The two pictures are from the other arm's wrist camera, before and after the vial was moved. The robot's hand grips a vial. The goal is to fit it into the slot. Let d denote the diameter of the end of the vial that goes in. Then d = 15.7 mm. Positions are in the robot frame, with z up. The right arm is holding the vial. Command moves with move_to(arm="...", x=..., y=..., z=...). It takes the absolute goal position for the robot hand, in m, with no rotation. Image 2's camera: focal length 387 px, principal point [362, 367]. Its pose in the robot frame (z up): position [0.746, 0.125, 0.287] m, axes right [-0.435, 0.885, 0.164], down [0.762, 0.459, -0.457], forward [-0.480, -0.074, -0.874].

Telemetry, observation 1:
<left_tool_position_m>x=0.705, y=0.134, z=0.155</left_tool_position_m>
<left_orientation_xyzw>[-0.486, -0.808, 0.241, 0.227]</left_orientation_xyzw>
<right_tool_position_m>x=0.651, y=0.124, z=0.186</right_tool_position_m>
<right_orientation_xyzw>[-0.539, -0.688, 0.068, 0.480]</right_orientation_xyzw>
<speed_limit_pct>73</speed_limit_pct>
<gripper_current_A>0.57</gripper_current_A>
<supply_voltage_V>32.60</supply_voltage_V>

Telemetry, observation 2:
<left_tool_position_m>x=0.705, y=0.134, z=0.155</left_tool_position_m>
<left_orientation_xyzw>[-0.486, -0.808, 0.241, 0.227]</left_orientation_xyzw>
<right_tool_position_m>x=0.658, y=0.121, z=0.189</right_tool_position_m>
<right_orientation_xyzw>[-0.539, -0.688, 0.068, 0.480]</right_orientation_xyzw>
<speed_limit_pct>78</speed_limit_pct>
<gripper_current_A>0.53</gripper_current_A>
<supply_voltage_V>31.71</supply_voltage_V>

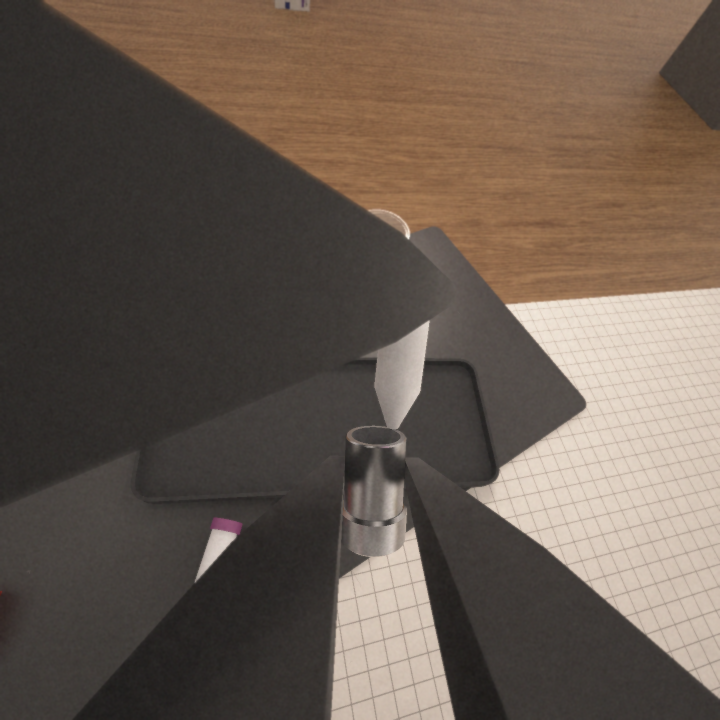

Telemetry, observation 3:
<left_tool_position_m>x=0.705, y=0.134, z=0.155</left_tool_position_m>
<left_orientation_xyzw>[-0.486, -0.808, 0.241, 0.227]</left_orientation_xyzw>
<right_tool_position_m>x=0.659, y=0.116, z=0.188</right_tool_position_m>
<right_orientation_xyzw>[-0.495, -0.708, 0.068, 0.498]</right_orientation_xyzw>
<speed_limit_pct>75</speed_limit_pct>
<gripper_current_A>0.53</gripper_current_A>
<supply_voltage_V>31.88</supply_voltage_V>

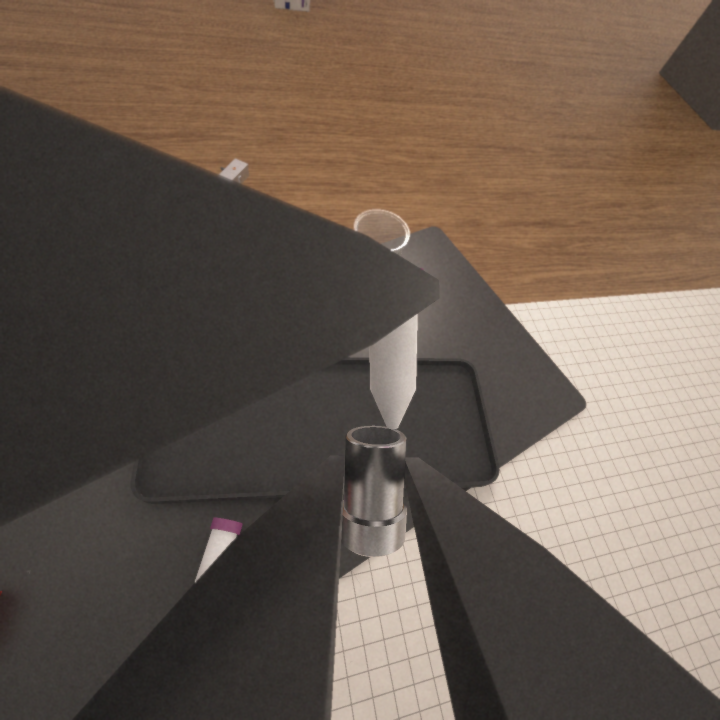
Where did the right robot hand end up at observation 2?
x=0.658, y=0.121, z=0.189

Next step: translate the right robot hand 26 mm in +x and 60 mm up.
move_to(arm="right", x=0.685, y=0.116, z=0.248)
